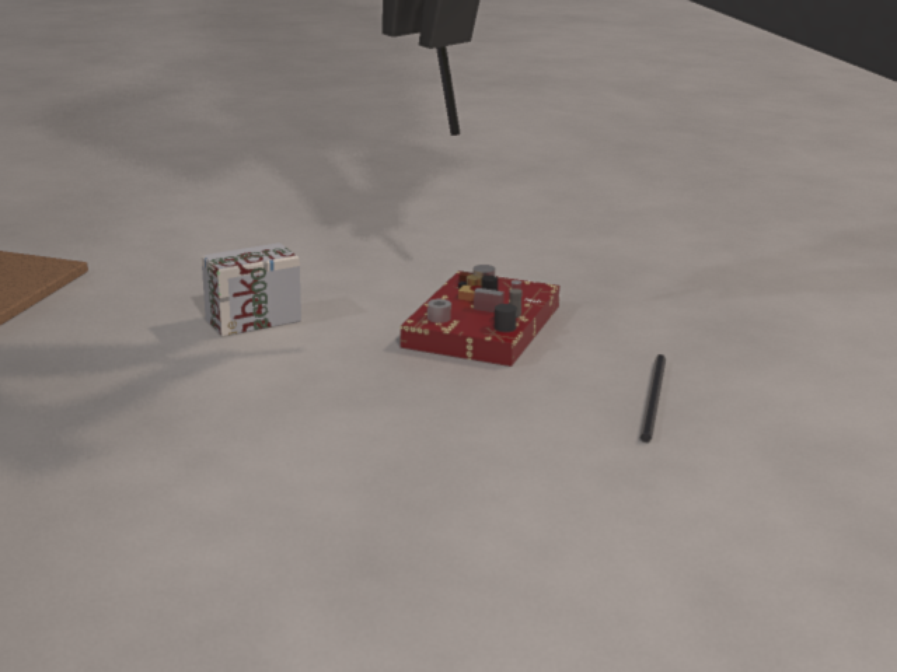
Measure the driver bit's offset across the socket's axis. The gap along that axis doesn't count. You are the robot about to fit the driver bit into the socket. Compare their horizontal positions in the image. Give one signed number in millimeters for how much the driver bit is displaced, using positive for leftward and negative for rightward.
-4.4 mm

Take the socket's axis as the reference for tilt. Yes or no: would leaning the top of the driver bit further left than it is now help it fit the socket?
no

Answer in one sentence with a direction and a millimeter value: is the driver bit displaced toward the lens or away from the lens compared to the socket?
It is displaced 10.9 mm away from the lens.

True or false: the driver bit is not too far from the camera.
False

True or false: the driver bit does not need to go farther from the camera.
True
